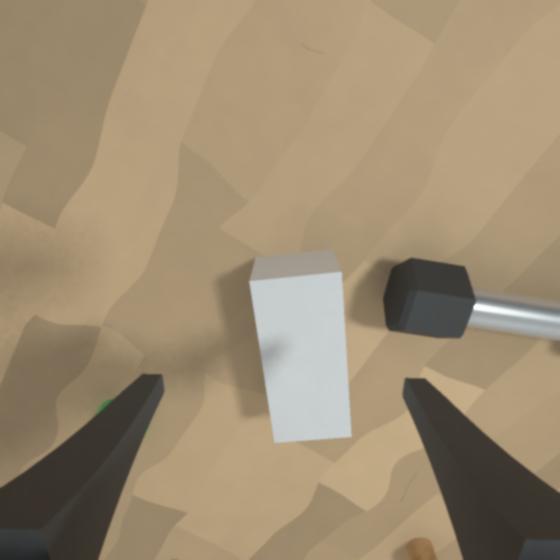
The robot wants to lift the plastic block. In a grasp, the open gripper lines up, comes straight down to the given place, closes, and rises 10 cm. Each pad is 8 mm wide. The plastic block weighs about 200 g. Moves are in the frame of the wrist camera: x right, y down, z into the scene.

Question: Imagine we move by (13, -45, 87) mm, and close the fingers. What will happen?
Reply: It's held firmly, and lifts cleanly.

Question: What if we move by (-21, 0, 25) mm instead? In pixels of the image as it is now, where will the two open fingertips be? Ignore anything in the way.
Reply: (132, 366) and (331, 369)

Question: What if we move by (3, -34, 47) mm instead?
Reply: (201, 283) and (375, 285)

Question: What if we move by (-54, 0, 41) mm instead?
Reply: (74, 357) and (254, 359)

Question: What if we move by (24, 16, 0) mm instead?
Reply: (233, 428) and (473, 432)

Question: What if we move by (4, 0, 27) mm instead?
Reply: (193, 363) and (390, 366)

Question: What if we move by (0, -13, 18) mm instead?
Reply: (177, 335) and (388, 338)

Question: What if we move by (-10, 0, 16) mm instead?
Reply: (152, 370) and (364, 373)
